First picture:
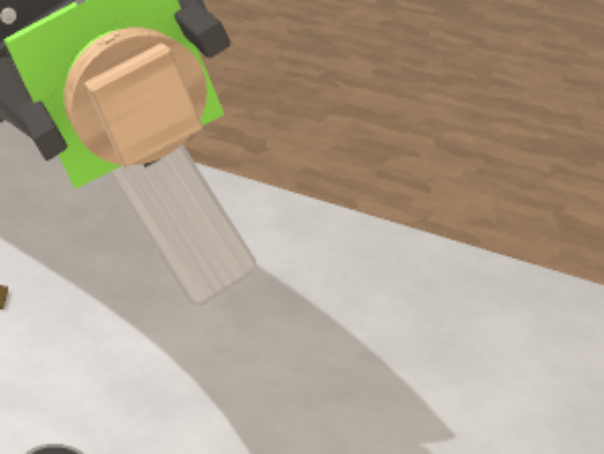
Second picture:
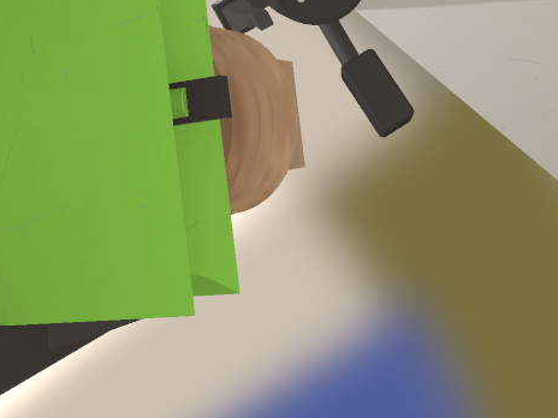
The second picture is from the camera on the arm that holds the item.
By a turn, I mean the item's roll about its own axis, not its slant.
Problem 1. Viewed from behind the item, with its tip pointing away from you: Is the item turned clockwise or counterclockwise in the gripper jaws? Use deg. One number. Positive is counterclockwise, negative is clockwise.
+5

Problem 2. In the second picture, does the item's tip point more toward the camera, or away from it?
away

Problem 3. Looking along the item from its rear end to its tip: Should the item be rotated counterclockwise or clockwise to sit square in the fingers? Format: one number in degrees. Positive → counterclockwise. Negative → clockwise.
-5

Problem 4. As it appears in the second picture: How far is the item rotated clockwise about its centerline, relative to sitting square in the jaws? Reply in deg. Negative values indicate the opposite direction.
-5
